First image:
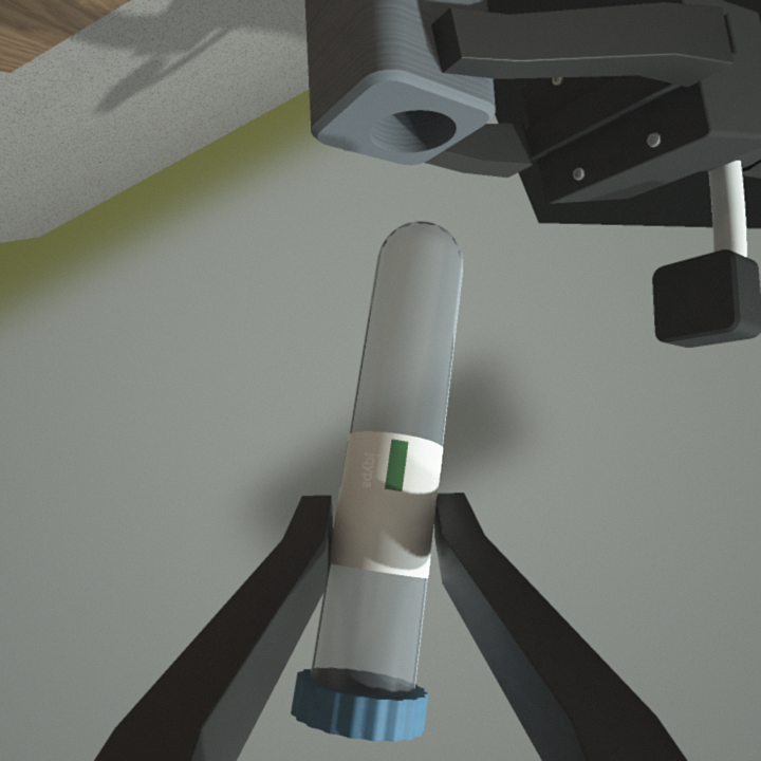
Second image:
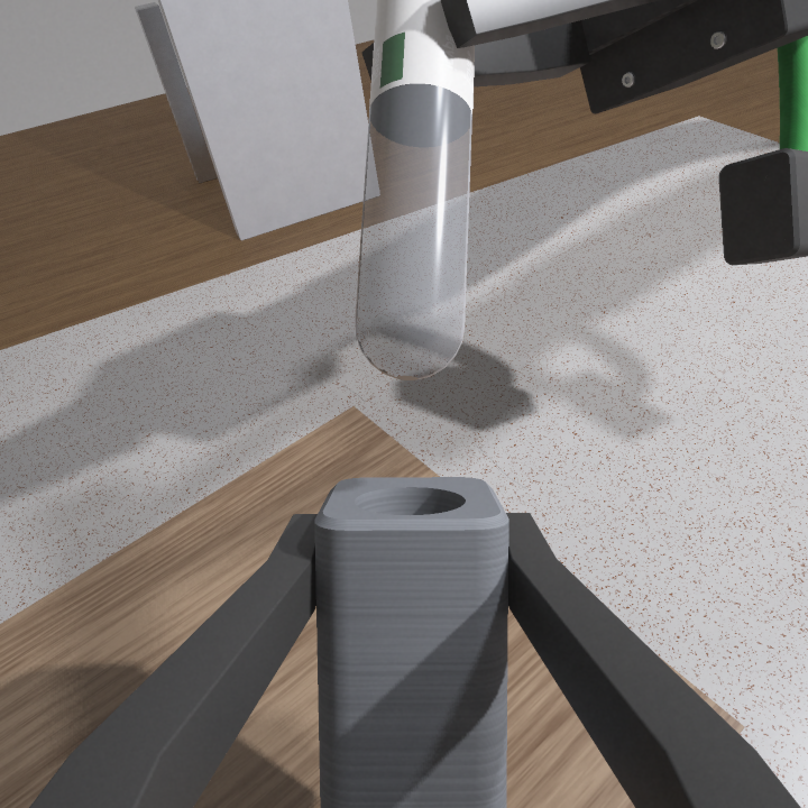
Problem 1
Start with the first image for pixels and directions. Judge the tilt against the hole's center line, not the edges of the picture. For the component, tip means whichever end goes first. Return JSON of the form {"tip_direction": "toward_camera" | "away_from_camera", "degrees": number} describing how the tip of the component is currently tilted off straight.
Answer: {"tip_direction": "away_from_camera", "degrees": 13}
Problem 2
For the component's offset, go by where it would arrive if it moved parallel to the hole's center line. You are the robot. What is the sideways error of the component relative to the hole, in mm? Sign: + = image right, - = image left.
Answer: +1.8 mm
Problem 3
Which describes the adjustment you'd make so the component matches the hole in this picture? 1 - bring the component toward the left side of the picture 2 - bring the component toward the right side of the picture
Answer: 1
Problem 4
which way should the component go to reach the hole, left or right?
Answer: left
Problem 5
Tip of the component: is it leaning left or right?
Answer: Right.
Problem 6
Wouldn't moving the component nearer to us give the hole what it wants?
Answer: Yes
